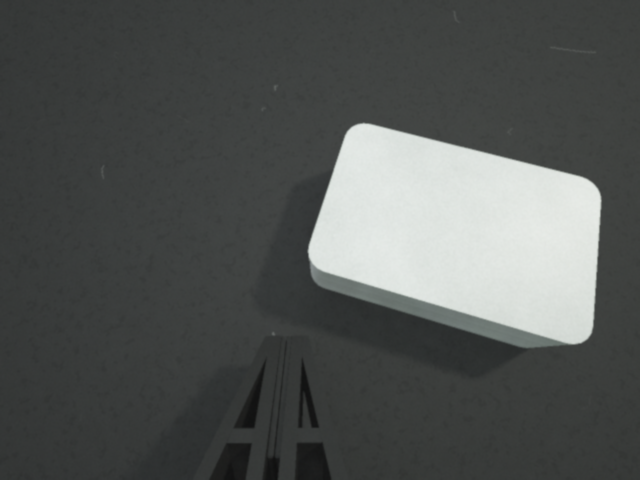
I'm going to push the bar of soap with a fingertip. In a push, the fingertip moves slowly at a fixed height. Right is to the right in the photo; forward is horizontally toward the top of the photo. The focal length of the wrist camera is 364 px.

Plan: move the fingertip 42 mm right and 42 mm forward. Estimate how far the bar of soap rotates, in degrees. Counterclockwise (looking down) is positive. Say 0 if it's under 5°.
-22

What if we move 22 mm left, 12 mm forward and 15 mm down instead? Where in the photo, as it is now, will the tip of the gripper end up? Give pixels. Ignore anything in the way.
(228, 316)
